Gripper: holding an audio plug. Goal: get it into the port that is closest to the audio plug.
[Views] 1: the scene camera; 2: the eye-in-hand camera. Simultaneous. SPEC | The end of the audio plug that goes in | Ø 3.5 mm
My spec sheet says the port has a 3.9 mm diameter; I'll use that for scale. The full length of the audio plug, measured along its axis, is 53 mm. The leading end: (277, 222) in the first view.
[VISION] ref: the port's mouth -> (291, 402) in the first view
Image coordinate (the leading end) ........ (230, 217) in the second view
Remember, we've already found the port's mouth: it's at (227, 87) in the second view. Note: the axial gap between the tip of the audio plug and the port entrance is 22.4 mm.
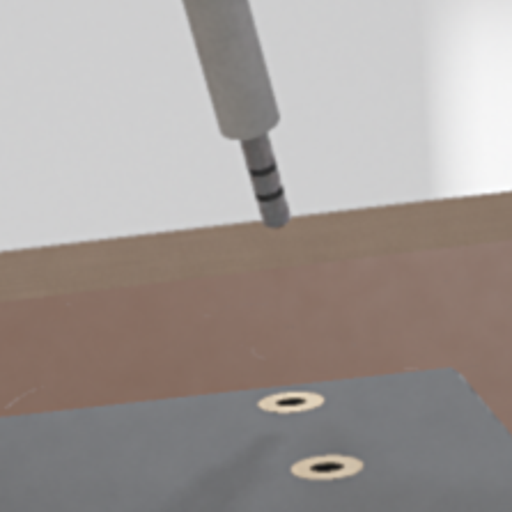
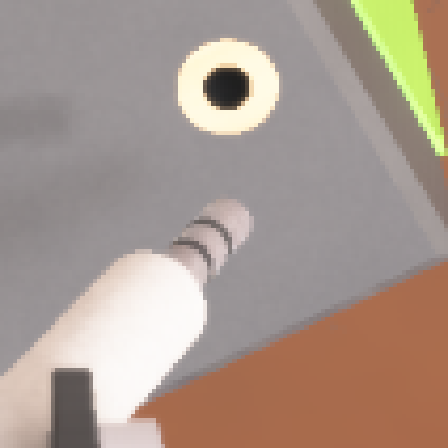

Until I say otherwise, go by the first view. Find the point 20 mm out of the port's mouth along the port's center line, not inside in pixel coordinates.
(278, 242)
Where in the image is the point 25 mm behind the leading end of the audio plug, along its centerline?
(227, 41)
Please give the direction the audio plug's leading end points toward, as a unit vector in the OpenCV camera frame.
[0.29, 0.79, 0.54]
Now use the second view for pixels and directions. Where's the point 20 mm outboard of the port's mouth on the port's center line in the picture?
(230, 201)
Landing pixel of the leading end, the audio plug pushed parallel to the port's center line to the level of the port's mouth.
(227, 88)
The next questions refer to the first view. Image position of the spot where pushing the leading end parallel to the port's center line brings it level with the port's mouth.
(291, 402)
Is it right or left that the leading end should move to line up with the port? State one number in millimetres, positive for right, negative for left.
0
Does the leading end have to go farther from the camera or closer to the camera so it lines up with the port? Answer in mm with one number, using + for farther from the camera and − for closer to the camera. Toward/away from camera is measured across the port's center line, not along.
0
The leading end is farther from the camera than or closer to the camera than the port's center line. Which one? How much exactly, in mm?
0 mm
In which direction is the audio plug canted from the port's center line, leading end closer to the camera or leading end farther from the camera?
farther
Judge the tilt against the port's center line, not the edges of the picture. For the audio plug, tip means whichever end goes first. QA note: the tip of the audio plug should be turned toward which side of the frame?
Left
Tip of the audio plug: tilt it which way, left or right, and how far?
10° to the left
